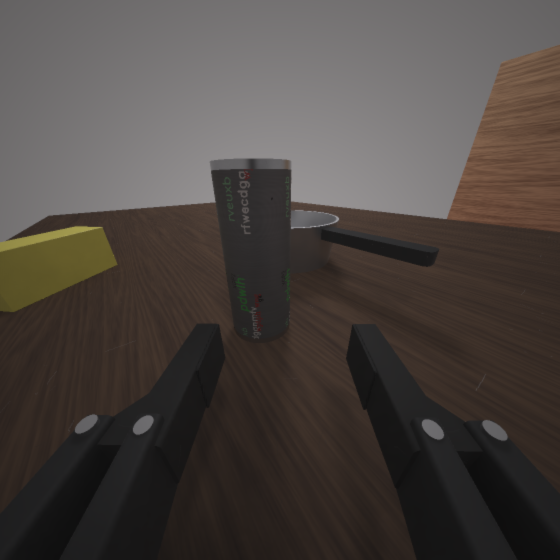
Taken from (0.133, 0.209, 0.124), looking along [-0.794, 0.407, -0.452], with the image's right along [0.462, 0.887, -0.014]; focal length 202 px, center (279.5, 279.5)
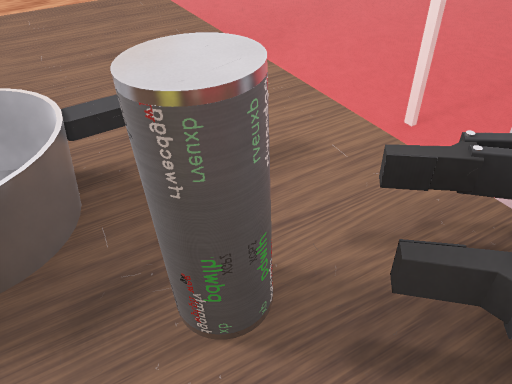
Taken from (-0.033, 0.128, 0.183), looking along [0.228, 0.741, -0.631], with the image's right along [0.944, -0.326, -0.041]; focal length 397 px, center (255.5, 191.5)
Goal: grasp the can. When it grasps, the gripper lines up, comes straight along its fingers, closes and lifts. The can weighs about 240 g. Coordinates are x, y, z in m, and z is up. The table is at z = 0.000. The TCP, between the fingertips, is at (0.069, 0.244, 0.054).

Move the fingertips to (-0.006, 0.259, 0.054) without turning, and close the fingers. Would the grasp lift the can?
Yes.

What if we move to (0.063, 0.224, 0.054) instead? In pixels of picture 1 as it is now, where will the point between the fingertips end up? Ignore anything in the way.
(241, 349)

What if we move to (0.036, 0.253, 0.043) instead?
(273, 316)
